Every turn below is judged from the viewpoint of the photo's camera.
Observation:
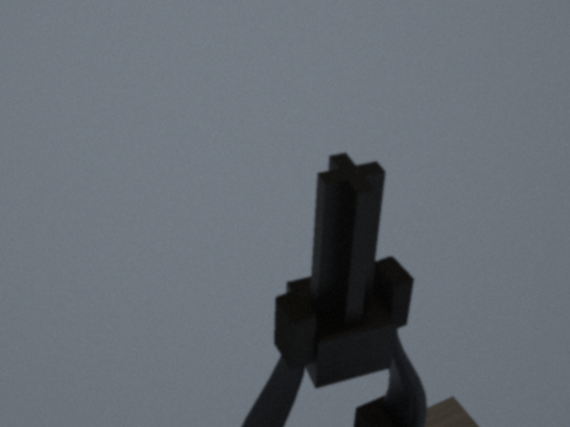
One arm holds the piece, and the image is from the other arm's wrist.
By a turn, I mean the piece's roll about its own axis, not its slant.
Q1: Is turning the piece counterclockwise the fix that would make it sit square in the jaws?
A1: Yes
